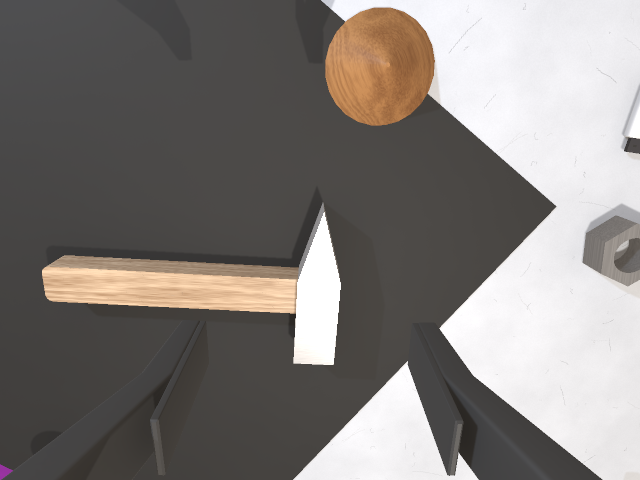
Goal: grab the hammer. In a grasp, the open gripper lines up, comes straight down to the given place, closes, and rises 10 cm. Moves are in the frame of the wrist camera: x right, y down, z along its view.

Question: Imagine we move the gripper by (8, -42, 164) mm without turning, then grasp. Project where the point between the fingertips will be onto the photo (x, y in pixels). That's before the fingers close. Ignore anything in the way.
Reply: (328, 218)

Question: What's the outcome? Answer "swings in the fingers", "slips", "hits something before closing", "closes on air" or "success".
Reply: swings in the fingers

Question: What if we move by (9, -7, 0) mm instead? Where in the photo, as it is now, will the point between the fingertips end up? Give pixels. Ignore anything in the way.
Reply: (344, 315)
